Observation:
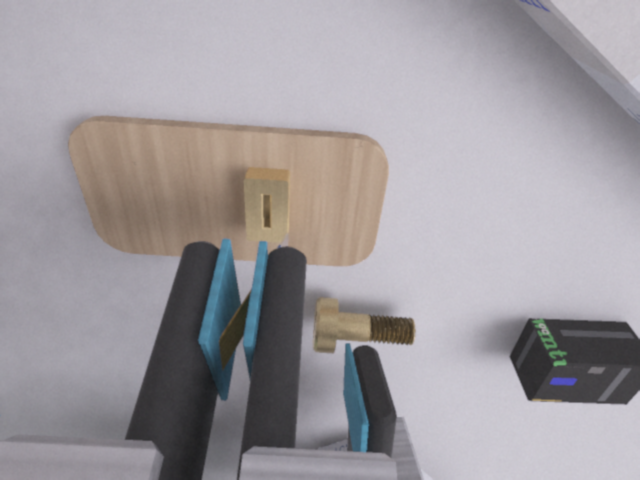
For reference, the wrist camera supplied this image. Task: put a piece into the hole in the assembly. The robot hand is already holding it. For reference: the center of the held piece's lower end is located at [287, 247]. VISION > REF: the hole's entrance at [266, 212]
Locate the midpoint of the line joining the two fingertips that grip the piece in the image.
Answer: [250, 279]
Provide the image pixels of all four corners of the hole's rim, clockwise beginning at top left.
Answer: [262, 195], [270, 195], [270, 228], [263, 228]
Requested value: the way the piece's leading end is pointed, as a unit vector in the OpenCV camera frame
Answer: [0.31, -0.57, 0.76]
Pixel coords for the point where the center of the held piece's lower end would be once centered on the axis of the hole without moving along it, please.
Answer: [262, 232]
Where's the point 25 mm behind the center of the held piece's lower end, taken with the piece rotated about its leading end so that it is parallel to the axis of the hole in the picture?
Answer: [275, 343]
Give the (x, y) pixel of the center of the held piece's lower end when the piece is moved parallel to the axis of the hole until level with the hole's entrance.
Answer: [289, 227]
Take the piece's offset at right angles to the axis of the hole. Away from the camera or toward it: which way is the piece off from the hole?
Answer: away
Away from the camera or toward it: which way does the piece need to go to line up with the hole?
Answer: toward
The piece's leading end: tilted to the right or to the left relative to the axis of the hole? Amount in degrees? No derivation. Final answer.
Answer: Right, 16°
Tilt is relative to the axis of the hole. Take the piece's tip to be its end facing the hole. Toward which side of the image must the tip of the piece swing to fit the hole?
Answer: Left
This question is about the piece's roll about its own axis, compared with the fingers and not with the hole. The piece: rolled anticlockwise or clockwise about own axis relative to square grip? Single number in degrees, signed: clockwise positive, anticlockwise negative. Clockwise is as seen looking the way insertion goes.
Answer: 0
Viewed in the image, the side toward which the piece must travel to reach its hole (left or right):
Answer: Left
